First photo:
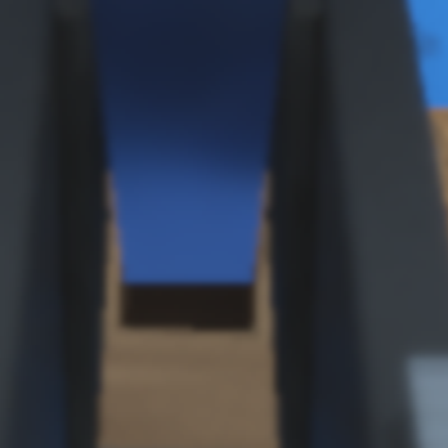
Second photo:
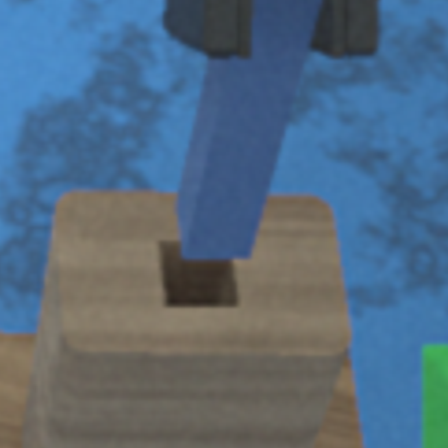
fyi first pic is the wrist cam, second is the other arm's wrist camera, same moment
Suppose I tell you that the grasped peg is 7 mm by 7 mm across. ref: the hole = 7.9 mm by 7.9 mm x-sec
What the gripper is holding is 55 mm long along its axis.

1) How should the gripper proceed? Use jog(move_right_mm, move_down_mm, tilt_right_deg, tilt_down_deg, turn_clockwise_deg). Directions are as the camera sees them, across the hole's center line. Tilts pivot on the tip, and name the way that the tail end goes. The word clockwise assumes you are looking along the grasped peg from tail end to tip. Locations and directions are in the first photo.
jog(0.0, 0.6, 0, 0, 2)
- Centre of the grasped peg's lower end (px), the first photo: [188, 220]
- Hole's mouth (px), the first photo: [188, 262]
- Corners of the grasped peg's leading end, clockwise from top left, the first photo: [125, 158], [251, 158], [252, 282], [124, 282]
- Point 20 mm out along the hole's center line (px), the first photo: [188, 182]
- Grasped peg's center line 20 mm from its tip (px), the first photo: [188, 127]
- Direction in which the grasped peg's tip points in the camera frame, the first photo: [0.00, 0.40, 0.92]
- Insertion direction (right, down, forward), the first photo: [0.00, 0.40, 0.92]
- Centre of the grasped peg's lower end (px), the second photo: [212, 232]
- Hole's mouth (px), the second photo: [199, 274]
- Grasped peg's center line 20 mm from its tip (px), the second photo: [243, 109]
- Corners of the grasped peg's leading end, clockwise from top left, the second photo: [175, 205], [241, 204], [250, 259], [182, 260]
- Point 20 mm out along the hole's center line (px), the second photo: [228, 158]
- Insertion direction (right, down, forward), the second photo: [-0.07, 0.60, 0.80]
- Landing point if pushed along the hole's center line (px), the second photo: [200, 279]
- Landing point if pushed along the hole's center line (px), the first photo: [188, 252]
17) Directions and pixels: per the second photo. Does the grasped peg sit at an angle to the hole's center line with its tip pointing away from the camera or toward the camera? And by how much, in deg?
0.0 deg
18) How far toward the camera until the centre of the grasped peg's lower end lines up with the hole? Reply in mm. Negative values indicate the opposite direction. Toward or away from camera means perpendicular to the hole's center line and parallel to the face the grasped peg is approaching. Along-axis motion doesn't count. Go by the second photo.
-0.6
